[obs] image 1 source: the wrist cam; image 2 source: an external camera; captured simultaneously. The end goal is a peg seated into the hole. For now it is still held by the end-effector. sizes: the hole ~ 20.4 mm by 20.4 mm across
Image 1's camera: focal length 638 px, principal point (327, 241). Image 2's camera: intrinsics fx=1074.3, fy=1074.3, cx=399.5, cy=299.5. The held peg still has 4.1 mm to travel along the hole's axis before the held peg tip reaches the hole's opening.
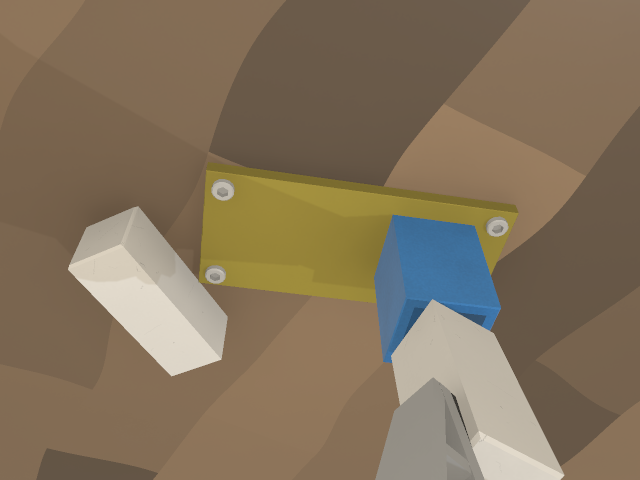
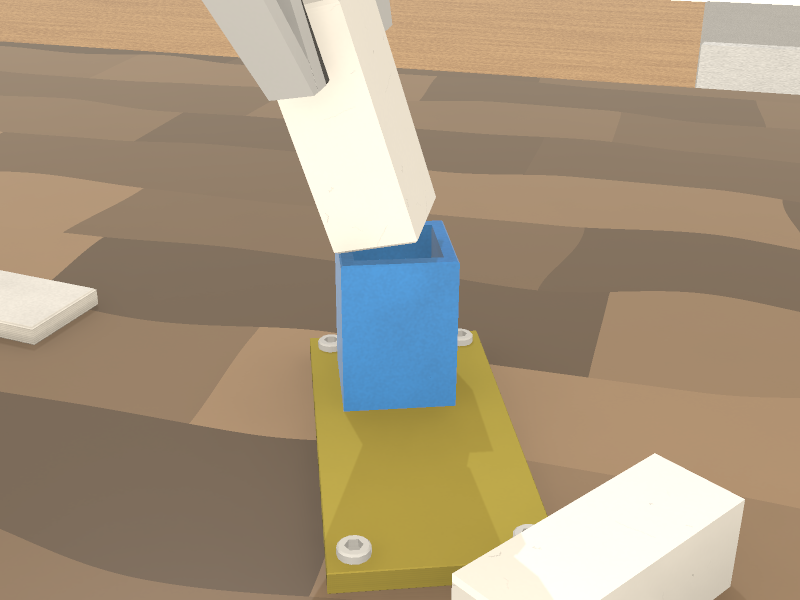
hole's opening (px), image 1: (440, 336)
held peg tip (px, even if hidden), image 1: (441, 343)
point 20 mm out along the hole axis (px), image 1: (452, 394)
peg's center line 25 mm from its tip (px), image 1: (459, 396)
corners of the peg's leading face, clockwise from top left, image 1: (432, 301), (488, 332), (450, 382), (394, 353)
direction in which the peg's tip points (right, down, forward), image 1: [0.00, -0.36, 0.93]
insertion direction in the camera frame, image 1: [-0.02, -0.63, 0.78]
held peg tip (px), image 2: (386, 227)
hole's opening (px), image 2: (394, 242)
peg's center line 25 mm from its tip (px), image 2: (353, 130)
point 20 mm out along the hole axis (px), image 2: (394, 159)
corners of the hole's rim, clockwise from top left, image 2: (348, 227), (431, 224), (443, 257), (353, 260)
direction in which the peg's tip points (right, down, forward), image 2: [0.28, 0.82, 0.49]
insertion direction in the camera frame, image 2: [0.00, 0.91, 0.42]
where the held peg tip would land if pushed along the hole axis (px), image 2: (386, 243)
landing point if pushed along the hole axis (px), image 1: (439, 332)

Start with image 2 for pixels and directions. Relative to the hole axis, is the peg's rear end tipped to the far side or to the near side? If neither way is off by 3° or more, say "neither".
near side

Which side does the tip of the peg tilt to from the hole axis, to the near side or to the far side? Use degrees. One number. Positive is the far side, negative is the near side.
6

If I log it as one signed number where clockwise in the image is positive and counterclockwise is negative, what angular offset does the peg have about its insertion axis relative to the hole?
21°

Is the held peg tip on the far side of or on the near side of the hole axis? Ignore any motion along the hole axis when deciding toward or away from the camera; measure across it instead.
near side

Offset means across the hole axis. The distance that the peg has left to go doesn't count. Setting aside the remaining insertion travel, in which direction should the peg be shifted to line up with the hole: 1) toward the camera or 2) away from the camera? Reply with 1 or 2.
2

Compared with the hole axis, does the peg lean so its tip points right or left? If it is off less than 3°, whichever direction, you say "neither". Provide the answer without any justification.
right

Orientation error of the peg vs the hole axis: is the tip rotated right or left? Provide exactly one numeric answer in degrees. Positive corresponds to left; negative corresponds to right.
-17

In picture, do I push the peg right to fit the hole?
Yes

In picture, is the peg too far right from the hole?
No

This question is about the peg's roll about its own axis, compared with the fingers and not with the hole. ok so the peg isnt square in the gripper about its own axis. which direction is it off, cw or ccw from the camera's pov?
ccw

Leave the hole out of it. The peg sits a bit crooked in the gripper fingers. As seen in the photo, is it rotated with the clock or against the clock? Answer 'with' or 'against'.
against

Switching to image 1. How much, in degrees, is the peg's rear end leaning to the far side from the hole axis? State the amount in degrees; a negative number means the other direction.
-17

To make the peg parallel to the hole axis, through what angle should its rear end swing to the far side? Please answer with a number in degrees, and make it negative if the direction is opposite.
17
